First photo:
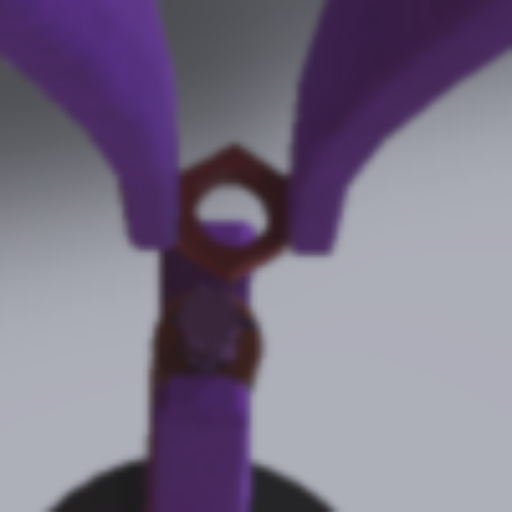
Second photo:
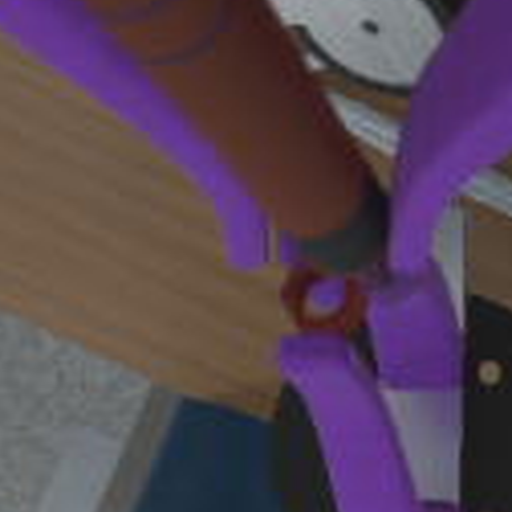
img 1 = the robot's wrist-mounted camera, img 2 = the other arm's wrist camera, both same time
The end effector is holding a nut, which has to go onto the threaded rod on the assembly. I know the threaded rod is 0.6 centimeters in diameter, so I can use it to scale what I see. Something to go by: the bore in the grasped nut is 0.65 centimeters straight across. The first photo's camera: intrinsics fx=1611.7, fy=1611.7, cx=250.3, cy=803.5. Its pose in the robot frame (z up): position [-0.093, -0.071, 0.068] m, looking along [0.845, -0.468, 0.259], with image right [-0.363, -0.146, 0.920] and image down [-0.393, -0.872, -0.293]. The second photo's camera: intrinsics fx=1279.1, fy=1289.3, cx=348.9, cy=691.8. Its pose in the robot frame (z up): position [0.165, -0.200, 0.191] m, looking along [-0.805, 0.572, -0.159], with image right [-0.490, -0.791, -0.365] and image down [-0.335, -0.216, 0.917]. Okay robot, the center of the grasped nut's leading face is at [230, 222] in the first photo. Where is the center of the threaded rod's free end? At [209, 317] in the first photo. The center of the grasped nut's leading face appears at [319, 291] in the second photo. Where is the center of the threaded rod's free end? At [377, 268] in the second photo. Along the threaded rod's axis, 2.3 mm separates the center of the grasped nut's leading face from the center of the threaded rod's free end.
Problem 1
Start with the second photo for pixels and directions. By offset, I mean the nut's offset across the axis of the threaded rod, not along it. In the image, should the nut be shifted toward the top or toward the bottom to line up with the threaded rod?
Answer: Toward the top
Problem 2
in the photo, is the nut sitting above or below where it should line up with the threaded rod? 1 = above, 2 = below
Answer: 2
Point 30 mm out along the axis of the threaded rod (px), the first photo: [214, 242]
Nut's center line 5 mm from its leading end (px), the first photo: [233, 207]
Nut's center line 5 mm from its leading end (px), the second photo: [328, 303]
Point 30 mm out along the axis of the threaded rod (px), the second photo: [423, 331]
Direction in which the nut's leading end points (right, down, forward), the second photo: [-0.22, -0.02, -0.98]
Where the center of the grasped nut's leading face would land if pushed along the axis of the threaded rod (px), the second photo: [314, 286]
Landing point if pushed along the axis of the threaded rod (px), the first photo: [230, 228]
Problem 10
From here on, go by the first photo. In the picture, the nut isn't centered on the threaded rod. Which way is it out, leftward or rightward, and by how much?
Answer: Rightward, 1.9 mm
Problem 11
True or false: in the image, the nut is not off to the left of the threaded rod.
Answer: True
